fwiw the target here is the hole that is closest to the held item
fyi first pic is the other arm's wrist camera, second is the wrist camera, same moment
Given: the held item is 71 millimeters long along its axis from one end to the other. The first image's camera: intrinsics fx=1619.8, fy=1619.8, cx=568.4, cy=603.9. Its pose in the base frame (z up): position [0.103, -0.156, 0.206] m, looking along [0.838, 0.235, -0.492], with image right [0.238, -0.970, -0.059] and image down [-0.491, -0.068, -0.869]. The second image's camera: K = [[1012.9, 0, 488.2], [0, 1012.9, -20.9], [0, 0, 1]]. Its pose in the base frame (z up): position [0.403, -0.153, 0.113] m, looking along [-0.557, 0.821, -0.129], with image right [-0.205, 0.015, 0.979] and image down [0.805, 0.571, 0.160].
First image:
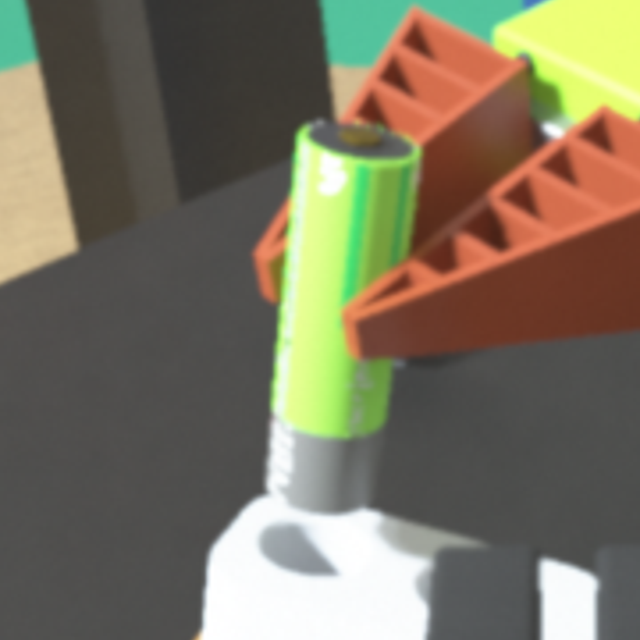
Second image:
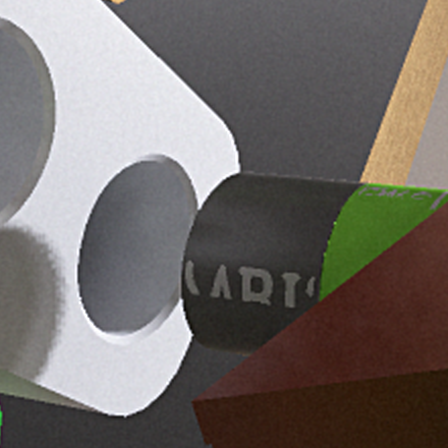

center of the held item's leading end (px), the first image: x=320, y=490
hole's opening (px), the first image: x=313, y=546
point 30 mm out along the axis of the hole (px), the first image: x=330, y=412
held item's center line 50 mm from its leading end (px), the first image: x=348, y=250
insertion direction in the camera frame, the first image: [-0.19, 0.83, 0.53]
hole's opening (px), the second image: x=143, y=247
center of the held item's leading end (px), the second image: x=231, y=259
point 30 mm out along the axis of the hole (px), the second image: x=357, y=274
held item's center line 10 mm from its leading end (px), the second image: x=304, y=267
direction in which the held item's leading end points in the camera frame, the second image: [-0.95, -0.01, 0.33]
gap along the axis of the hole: 13 mm
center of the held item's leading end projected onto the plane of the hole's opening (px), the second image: x=143, y=247
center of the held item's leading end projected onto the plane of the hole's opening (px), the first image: x=314, y=546

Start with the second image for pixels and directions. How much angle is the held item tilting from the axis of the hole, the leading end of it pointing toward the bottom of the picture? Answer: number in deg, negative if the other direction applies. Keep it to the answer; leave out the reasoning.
0
